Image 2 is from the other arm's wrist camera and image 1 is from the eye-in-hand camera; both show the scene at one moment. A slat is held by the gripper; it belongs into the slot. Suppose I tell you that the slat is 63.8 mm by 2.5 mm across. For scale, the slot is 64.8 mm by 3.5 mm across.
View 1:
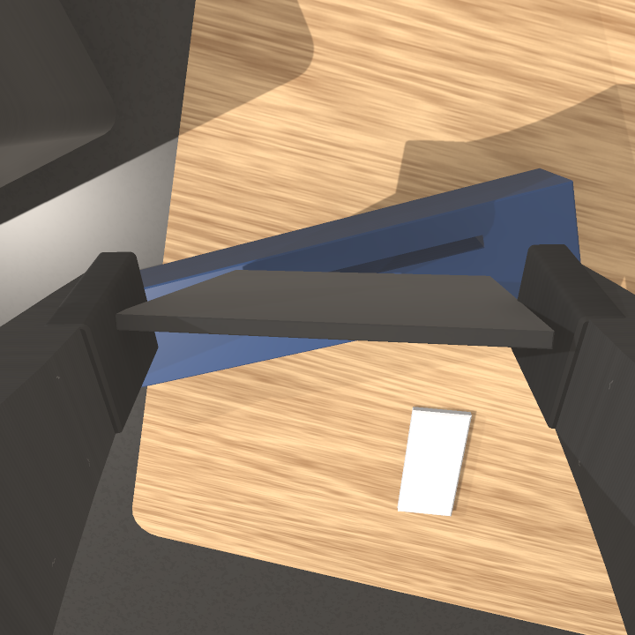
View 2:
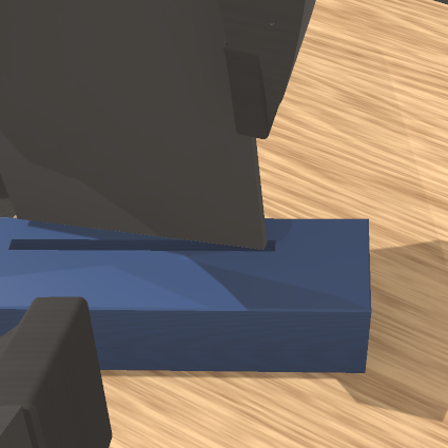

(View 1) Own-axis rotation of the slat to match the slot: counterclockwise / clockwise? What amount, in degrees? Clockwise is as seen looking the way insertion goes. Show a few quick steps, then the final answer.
Across its leading end, its midline runs from (237, 274) to (488, 280)
Matched to the slot, that would run from (241, 303) to (486, 248)
So it's rolled about 14° clockwise
Final answer: counterclockwise, 14°
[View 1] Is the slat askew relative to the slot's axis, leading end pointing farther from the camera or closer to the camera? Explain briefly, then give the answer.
Leading end at (358, 277)
50 mm back along its center line: (328, 317)
If it were straight, that would be at (357, 371)
The difference has a component of 51.2 px closer to the camera
At about 5.57 px/mm, that's 51.2 / 5.57 = 9.2 mm
Its tail end leans asin(9.2 / 50) = 11° that way, so its leading end points farther from the camera
Final answer: farther
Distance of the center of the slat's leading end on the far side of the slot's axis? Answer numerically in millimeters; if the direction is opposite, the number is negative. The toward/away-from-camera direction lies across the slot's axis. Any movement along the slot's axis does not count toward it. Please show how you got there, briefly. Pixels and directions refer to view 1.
View 1: leading end at (358, 277), slot at (357, 271)
View 2: leading end at (137, 231), slot at (141, 245)
Let g be the gap along the axis, d the offset away from view 1's camera, and s the offset to the right in view 1
s ≈ 0.0 mm
In view 1 it looks 1.6 mm out along the axis: 0.3 g + 0.95 d = 1.6
In view 2 it looks 3.4 mm out along the axis: 0.69 g - 0.61 d - 0.39 s = 3.4
Solving: g = 5.0 mm, d = 0.1 mm
Final answer: 0.1
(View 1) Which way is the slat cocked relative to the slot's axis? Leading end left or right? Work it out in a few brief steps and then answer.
Leading end at (358, 277)
50 mm back along its center line: (328, 317)
If it were straight, that would be at (357, 371)
The difference has a component of 28.9 px left
At about 6.14 px/mm, that's 28.9 / 6.14 = 4.7 mm
Its tail end leans asin(4.7 / 50) = 5° that way, so its leading end points right
Final answer: right
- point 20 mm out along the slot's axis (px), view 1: (357, 297)
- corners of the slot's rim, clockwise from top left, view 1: (238, 293), (482, 234), (484, 247), (243, 305)
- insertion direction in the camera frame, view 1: [0.06, -0.38, 0.92]
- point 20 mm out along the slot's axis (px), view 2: (124, 182)
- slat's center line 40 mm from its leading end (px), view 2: (95, 63)
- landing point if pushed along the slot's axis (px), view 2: (141, 245)
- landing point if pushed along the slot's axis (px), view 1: (358, 271)
